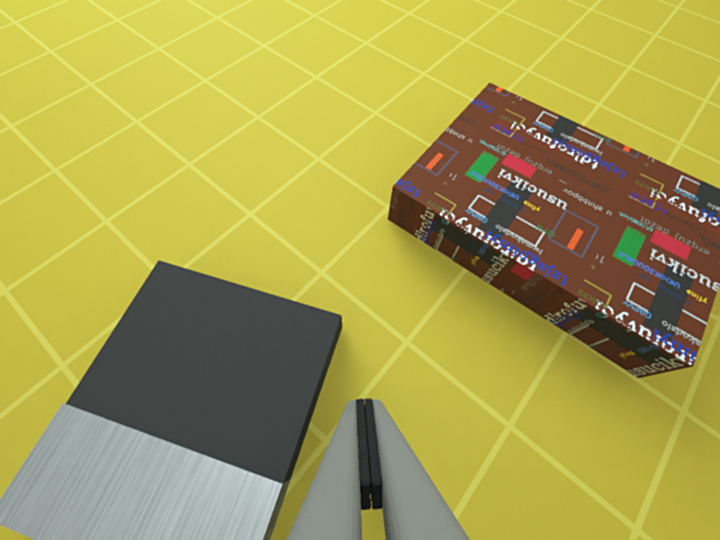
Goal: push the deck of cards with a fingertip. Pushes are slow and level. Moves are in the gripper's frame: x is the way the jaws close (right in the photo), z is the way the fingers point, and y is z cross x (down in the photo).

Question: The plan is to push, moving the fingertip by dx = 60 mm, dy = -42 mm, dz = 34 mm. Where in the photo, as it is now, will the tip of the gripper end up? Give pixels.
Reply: [524, 241]

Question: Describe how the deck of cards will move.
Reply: It slides along with almost no turn.
